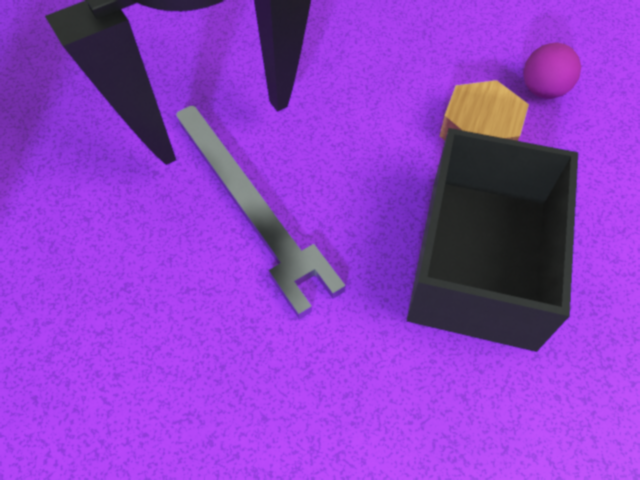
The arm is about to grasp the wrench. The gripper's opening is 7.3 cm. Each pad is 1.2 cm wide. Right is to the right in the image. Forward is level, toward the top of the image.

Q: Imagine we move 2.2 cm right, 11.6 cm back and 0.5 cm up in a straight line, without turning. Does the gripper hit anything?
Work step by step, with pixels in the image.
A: Path of the gripper's tip: (224, 131) to (246, 291)
Height above the table: 2.4 cm to 2.9 cm
Nothing is in the way.
Answer: No.
